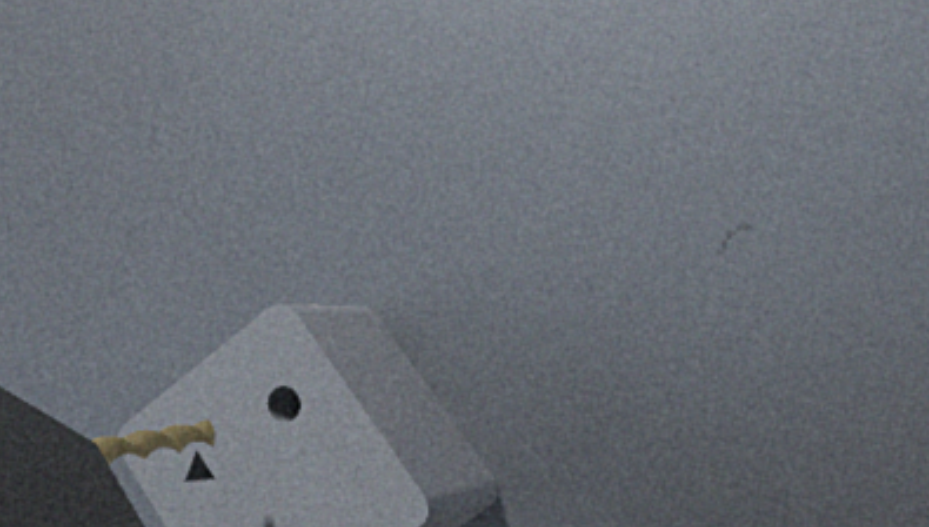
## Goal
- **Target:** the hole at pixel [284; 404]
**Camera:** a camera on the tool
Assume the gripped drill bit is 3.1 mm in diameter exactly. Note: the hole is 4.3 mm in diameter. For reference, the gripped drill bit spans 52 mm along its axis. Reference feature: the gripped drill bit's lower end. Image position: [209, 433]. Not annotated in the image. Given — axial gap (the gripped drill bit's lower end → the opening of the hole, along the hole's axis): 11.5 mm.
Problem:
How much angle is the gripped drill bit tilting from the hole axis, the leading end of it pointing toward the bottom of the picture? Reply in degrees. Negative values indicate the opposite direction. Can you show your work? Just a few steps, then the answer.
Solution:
Leading end at [209, 433]
20 mm back along its center line: [121, 448]
If it were straight, that would be at [127, 443]
The difference has a component of 5.1 px toward the bottom of the picture
At about 9.73 px/mm, that's 5.1 / 9.73 = 0.5 mm
Its rear end leans asin(0.5 / 20) = 1° that way, so its leading end points toward the top of the picture
=> -1

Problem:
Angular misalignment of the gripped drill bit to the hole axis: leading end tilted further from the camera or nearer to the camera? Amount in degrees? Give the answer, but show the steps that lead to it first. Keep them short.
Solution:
Leading end at [209, 433]
20 mm back along its center line: [121, 448]
If it were straight, that would be at [127, 443]
The difference has a component of 6.0 px further from the camera
At about 8.35 px/mm, that's 6.0 / 8.35 = 0.7 mm
Its rear end leans asin(0.7 / 20) = 2° that way, so its leading end points nearer to the camera
=> nearer, 2°

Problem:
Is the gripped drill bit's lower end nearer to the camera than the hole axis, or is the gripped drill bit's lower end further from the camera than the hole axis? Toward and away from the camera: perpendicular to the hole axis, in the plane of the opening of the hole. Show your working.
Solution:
Leading end at [209, 433], hole at [284, 404]
Gap along the axis ≈ 11.5 mm
Pushed straight in, it lands at [250, 428]
Its miss has a component of 36.0 px further from the camera
Scale that way ≈ 7.66 px/mm
Offset = 36.0 / 7.66 = 4.7 mm
=> further

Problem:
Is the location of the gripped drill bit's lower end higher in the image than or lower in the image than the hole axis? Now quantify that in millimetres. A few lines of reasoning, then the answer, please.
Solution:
Leading end at [209, 433], hole at [284, 404]
Gap along the axis ≈ 11.5 mm
Pushed straight in, it lands at [250, 428]
Its miss has a component of 20.4 px toward the bottom of the picture
Scale that way ≈ 8.48 px/mm
Offset = 20.4 / 8.48 = 2.4 mm
=> lower, 2.4 mm

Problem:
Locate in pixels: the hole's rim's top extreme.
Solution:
[281, 386]

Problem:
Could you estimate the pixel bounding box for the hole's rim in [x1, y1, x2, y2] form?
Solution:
[267, 386, 300, 422]

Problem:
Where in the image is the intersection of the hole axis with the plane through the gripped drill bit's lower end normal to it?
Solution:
[244, 407]
